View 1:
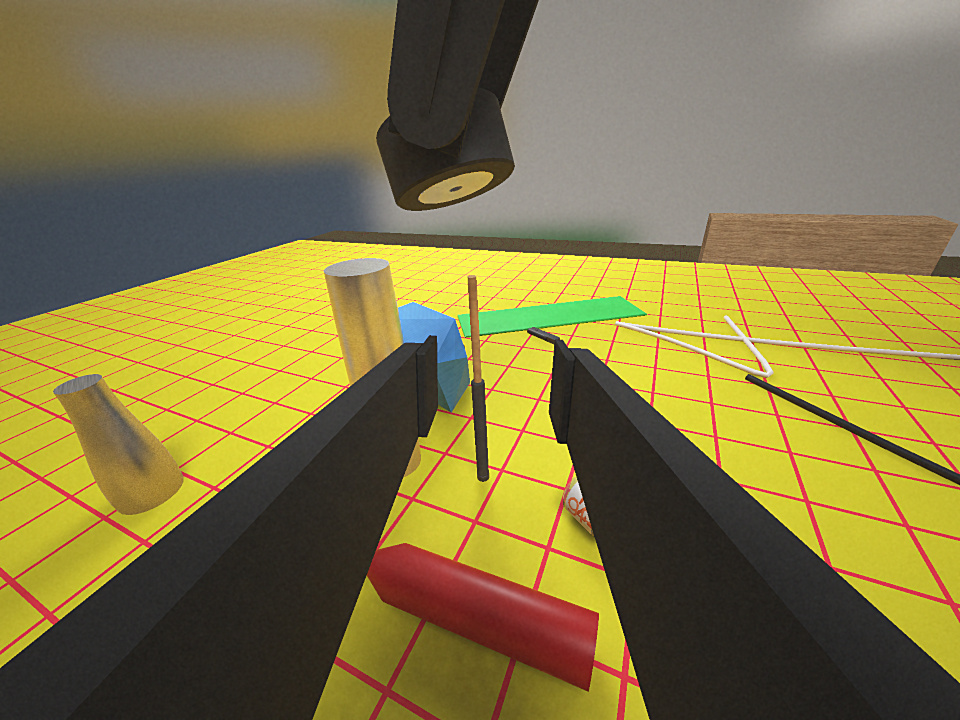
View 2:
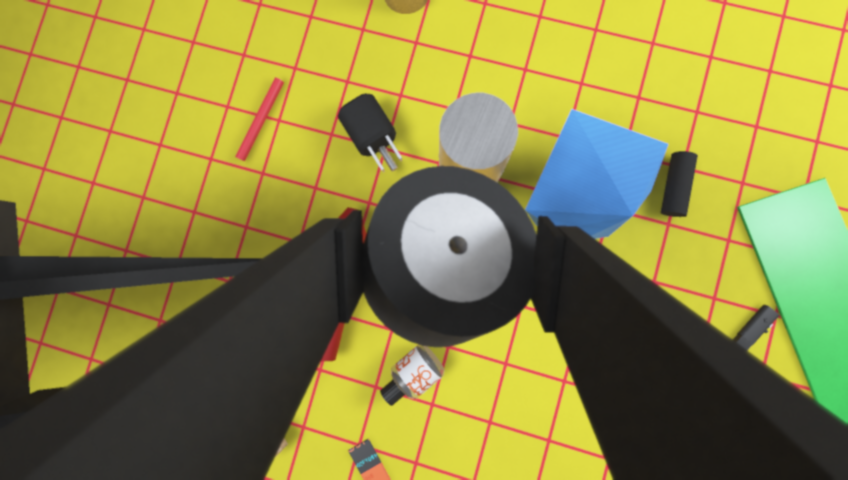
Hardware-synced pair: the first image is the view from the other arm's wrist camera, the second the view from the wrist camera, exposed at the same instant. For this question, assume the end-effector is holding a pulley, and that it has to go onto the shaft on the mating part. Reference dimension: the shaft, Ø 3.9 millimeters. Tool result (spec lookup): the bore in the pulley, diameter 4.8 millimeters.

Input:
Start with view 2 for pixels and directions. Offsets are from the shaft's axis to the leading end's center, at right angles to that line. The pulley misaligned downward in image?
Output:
No

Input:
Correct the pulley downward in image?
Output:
Yes

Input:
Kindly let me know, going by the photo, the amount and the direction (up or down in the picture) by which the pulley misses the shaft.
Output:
Up, 2.6 mm

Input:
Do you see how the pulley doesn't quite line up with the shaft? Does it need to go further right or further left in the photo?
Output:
It needs to go further right.

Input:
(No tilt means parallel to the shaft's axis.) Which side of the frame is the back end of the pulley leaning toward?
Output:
Right

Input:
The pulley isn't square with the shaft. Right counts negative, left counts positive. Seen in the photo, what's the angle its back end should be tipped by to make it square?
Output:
17°

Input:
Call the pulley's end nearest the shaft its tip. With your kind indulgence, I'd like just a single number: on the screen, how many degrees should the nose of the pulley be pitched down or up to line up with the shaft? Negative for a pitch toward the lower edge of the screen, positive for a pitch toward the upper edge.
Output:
+16°

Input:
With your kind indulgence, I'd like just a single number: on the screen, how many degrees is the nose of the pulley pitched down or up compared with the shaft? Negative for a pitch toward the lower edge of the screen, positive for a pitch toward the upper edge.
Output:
-16°
